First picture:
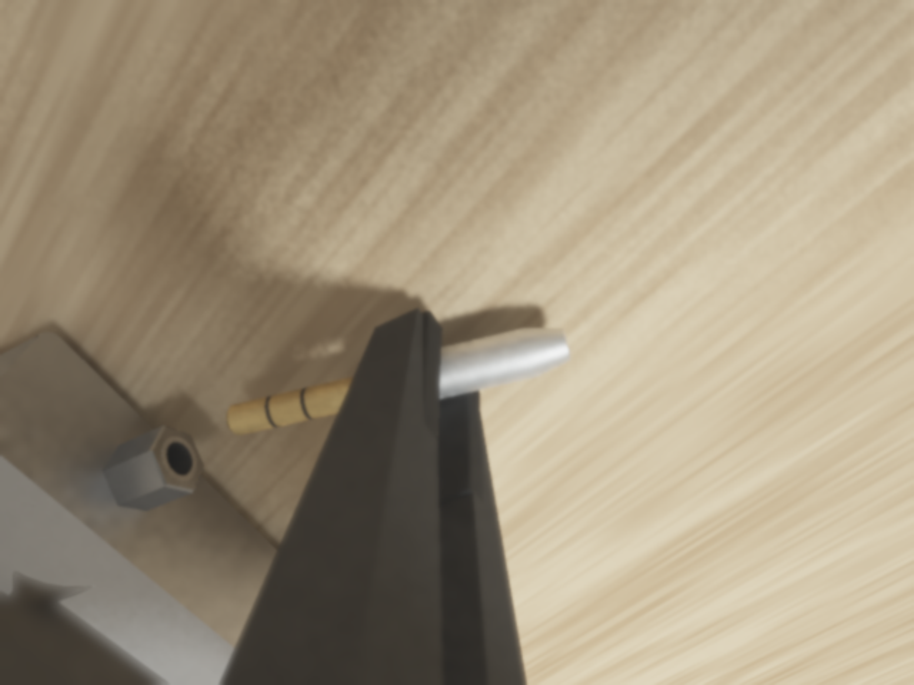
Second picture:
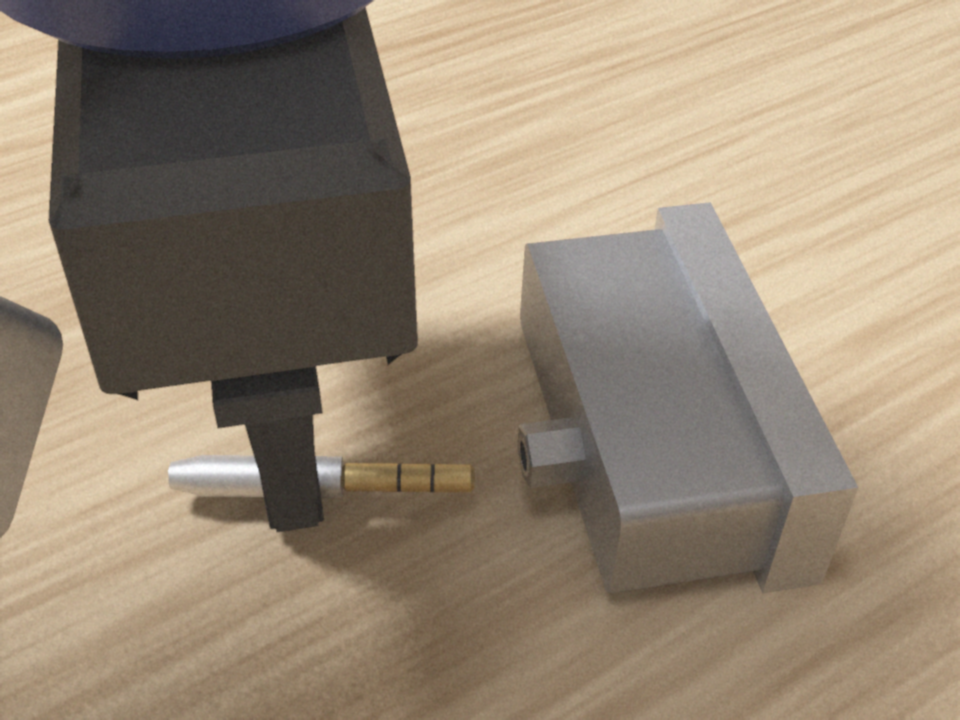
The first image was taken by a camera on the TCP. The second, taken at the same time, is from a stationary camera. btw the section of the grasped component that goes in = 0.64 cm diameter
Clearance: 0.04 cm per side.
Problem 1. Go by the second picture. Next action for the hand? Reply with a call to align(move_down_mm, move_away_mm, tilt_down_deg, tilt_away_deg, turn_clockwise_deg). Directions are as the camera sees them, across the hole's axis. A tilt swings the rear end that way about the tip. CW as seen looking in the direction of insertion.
align(-3.5, -4.5, 8, -7, 0)
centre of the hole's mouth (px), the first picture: (179, 458)
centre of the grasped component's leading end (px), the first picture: (232, 420)
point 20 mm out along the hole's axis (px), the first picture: (260, 424)
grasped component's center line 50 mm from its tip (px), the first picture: (470, 366)
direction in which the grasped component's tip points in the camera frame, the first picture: [-0.96, 0.23, 0.19]
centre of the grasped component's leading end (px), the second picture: (474, 478)
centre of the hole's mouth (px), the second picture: (523, 456)
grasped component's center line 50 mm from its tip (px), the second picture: (253, 476)
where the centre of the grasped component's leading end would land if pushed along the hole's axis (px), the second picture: (522, 472)
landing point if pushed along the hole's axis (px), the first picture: (189, 439)
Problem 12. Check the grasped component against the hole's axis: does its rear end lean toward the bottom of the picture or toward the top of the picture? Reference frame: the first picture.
down
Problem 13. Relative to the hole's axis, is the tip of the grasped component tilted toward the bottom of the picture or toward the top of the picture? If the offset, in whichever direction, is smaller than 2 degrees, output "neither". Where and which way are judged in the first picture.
up
